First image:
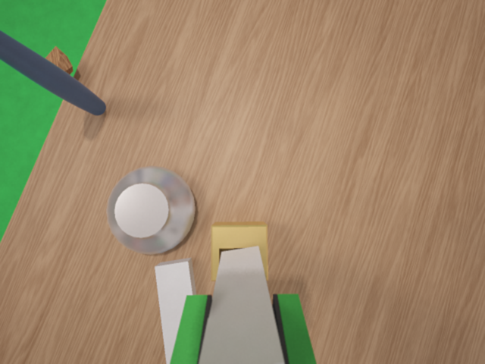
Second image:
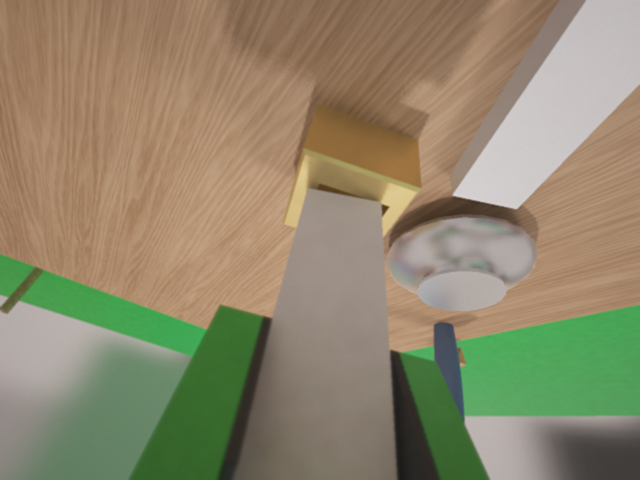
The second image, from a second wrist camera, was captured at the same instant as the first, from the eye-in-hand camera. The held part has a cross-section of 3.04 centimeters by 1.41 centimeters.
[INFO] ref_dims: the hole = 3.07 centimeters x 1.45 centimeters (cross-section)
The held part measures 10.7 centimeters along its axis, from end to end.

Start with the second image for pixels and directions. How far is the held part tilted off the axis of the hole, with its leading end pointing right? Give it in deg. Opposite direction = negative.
-2
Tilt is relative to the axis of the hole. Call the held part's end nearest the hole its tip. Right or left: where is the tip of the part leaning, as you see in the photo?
left
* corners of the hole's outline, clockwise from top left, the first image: [219, 248], [256, 247], [256, 265], [219, 266]
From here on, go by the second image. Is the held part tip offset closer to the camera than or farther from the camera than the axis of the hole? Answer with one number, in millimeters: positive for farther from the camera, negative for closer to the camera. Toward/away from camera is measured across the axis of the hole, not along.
-0.3
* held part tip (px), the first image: [241, 257]
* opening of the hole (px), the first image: [237, 257]
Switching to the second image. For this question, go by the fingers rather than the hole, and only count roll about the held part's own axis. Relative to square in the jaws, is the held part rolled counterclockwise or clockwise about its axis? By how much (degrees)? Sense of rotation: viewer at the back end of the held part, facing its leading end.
counterclockwise, 9°
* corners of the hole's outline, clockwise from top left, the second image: [319, 183], [390, 206], [375, 227], [310, 206]
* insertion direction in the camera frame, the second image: [0.16, -0.78, 0.60]
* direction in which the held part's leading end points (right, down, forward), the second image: [0.12, -0.68, 0.73]
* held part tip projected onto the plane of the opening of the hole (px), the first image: [241, 256]
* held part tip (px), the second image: [340, 209]
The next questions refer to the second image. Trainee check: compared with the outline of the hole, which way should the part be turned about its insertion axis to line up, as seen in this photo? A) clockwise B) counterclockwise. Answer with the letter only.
A
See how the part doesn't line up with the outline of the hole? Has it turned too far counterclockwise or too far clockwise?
counterclockwise
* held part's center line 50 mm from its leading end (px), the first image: [242, 292]
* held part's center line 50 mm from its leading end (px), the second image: [329, 310]
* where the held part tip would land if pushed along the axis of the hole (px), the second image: [341, 204]
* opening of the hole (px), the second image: [349, 206]
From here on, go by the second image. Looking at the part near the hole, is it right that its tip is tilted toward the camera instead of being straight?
No
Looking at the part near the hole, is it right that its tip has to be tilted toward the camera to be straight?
Yes
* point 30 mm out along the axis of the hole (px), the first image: [236, 267]
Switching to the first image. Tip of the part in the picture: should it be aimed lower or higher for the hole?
lower
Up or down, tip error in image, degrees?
Up 10°
